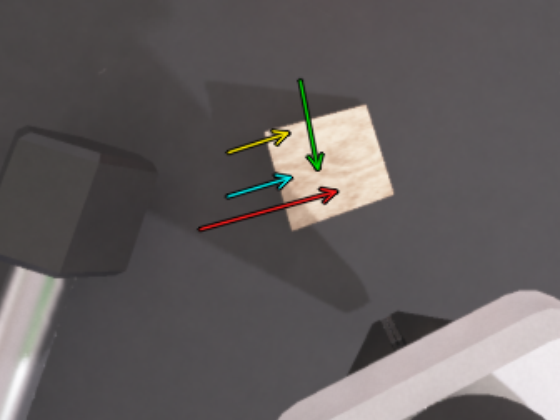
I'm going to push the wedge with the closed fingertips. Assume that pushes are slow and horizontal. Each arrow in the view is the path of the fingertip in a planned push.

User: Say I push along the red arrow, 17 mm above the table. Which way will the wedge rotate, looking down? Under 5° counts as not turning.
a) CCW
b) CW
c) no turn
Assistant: a
